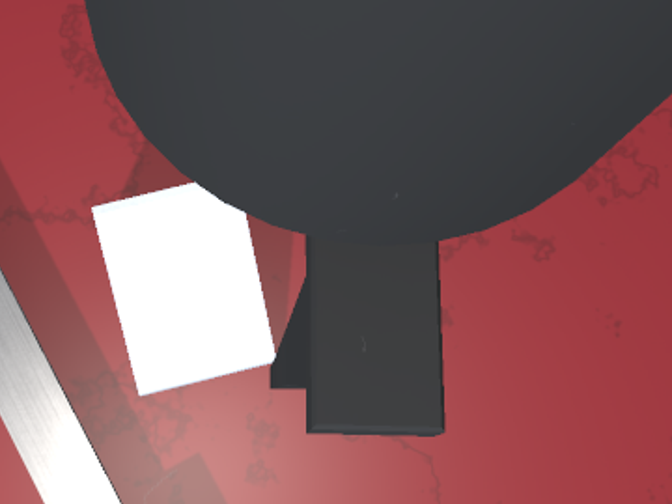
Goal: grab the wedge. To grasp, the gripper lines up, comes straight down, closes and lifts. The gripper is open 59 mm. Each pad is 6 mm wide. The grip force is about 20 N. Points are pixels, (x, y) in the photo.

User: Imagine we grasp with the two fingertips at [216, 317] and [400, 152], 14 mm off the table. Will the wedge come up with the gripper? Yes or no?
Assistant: No
